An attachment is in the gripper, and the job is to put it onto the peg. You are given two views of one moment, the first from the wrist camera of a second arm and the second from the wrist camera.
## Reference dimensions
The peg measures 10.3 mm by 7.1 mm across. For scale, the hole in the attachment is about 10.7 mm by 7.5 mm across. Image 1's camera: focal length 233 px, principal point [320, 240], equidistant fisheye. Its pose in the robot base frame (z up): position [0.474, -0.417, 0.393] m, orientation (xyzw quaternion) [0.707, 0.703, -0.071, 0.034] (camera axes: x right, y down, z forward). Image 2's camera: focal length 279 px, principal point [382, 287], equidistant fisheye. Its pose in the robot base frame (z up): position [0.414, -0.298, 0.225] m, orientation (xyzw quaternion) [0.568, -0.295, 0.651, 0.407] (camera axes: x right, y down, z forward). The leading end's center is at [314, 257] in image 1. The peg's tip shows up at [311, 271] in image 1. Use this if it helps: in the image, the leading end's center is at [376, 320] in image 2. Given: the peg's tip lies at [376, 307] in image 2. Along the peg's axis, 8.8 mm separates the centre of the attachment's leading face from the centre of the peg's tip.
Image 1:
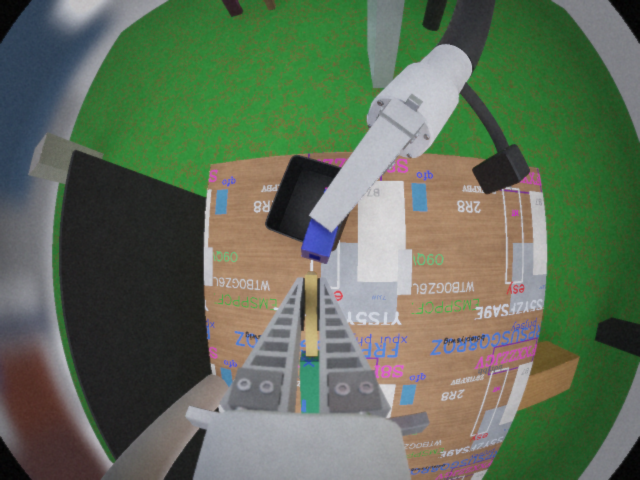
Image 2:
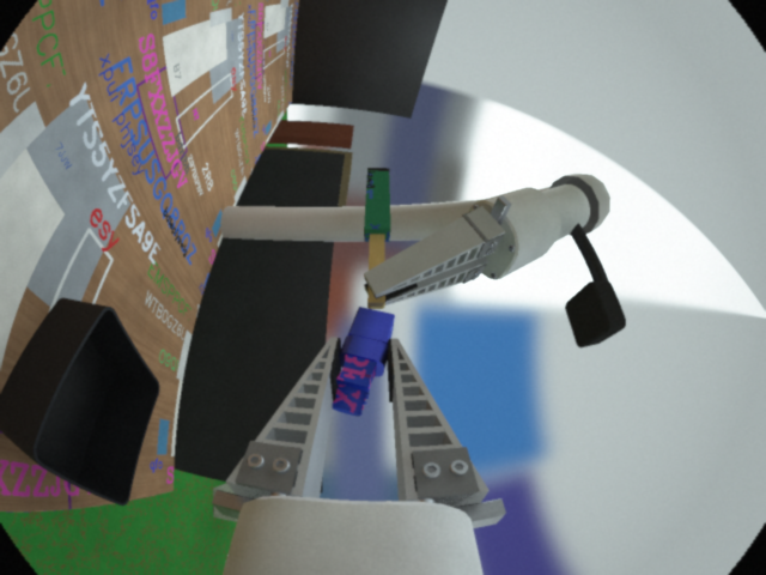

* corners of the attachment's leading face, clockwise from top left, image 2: [358, 305], [395, 313], [392, 333], [358, 325]

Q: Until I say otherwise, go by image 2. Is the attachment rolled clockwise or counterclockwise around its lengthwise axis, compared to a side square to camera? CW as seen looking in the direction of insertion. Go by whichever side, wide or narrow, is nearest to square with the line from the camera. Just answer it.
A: counterclockwise
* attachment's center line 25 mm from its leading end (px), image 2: [364, 355]
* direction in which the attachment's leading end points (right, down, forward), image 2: [0.23, -0.65, 0.72]

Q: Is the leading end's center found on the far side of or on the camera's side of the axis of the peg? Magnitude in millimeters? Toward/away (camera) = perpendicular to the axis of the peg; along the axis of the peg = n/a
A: 2 mm to the camera's side

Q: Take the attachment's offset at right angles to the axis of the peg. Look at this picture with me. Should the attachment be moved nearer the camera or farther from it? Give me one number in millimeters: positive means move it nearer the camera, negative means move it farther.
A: -2 mm

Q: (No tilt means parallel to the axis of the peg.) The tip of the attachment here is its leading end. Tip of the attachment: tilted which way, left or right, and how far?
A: 14° to the right
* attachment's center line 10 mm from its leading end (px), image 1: [319, 242]
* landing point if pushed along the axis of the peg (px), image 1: [314, 271]

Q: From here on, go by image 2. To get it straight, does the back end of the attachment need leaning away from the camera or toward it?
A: Away from the camera

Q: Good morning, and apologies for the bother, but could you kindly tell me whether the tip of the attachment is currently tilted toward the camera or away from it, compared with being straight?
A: Away
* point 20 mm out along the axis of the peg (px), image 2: [376, 339]
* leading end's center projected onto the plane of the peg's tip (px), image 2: [376, 306]
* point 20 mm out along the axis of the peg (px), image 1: [311, 239]

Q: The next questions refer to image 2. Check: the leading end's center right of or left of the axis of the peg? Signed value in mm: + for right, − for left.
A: 0

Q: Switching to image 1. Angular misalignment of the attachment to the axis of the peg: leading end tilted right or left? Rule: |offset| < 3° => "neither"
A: left

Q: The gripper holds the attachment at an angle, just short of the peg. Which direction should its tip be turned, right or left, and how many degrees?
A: Right, 17 degrees
